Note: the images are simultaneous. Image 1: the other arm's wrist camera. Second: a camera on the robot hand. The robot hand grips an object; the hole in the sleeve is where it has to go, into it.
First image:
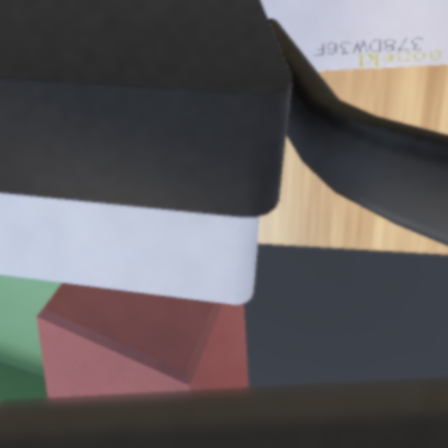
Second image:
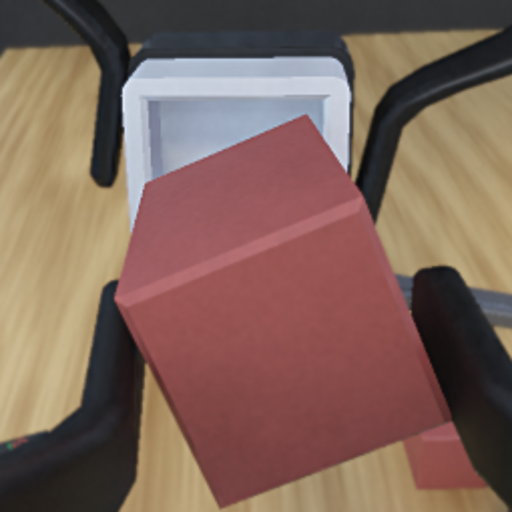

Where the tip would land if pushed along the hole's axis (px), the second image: [262, 181]
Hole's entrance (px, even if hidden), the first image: [114, 186]
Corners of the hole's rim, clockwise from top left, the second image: [146, 102], [324, 101], [321, 264], [155, 262]
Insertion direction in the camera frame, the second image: [0.10, -0.35, 0.93]
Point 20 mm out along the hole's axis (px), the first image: [115, 309]
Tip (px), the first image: [141, 282]
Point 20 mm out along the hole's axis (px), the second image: [225, 250]
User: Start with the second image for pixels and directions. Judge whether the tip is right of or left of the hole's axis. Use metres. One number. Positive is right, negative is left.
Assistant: 0.0033
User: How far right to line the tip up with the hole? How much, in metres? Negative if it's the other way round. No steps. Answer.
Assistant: -0.0033
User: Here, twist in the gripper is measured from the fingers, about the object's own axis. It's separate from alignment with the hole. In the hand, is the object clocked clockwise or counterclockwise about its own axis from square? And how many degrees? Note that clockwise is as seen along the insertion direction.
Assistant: Counterclockwise, 21°
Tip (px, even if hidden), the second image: [258, 224]
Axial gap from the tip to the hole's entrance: 0.0141 m
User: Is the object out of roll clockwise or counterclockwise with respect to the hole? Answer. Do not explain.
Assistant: Counterclockwise
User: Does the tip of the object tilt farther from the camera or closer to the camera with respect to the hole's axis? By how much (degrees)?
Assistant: Farther, 6°
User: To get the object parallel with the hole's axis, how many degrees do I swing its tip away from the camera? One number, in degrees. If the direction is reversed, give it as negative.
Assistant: -6
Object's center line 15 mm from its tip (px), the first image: [151, 378]
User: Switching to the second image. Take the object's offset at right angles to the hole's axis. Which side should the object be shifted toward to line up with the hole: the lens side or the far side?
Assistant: the far side
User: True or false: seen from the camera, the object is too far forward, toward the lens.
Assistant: True
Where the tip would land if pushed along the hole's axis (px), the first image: [142, 192]
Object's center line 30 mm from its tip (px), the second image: [283, 339]
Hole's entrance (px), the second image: [236, 185]
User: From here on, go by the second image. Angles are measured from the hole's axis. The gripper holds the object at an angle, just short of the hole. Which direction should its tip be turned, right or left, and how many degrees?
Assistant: Right, 5 degrees
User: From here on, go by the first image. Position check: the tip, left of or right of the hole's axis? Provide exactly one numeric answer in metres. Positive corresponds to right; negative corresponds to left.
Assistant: 0.0034
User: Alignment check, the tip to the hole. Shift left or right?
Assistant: Left
